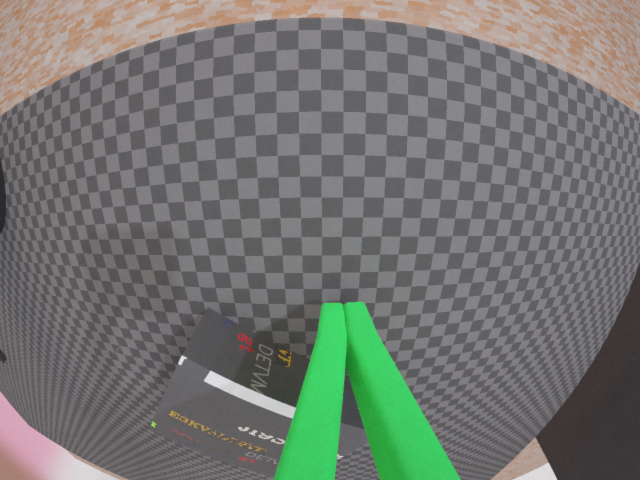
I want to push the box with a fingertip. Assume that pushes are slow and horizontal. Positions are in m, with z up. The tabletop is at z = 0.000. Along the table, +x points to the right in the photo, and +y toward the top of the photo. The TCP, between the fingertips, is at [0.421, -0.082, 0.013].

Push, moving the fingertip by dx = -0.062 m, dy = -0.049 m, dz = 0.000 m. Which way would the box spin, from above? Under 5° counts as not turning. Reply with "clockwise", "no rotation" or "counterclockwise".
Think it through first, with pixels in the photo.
The push goes from [342, 322] to [227, 384].
In the photo, it goes mostly left.
The center of mass is at [254, 416]. Projected to the push's height, it's at [256, 410].
The push's line passes above the center of mass.
Pushing left, above the center of mass, turns it counterclockwise.
Answer: counterclockwise

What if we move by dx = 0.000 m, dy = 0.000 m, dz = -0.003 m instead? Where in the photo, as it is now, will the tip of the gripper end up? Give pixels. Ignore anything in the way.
[342, 318]
